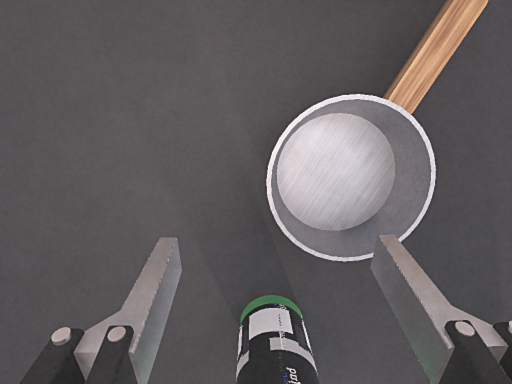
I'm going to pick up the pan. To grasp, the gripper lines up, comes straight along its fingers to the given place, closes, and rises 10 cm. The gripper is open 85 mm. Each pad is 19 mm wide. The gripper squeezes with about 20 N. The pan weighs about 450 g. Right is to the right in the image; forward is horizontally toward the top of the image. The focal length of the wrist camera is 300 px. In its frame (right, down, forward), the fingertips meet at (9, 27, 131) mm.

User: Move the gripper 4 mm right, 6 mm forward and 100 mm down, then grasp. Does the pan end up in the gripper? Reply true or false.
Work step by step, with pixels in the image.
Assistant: Open fingertips: (216, 192) and (328, 191)
Their height above the table: 58 mm
Way in: clear.
Between the pads: nothing. They close 9 mm short of it.
Answer: false
